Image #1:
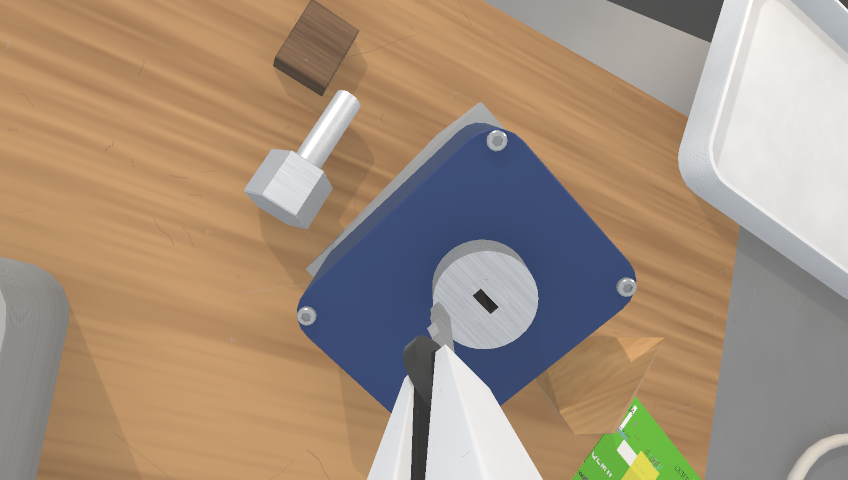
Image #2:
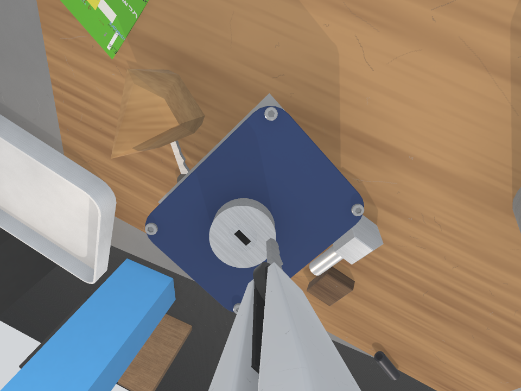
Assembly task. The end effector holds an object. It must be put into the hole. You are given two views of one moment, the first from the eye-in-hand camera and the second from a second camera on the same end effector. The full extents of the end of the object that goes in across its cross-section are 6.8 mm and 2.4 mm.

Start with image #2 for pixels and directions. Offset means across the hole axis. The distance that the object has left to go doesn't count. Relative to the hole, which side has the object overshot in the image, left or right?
Right
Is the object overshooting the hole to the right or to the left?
right
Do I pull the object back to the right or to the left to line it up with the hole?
left
